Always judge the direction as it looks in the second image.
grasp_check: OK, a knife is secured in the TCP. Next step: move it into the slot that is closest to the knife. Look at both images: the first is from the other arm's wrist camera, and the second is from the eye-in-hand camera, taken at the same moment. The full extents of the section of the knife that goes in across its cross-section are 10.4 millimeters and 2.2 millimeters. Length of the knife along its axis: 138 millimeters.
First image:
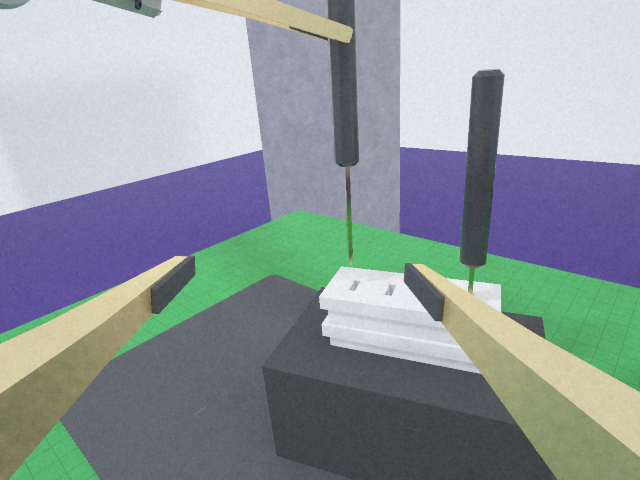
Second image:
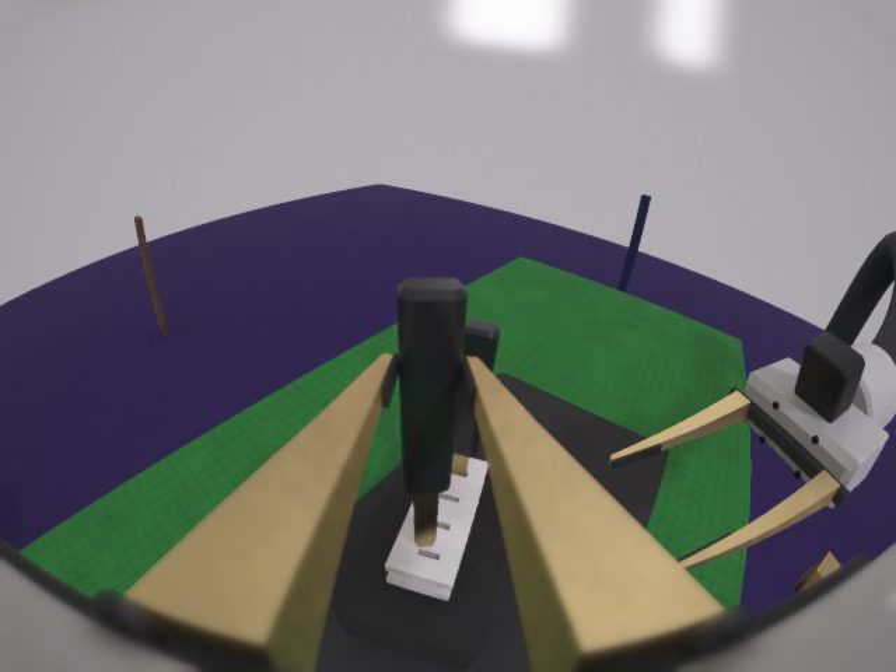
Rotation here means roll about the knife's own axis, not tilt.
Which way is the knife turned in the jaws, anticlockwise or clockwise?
Anticlockwise
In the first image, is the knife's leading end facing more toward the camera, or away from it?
Away
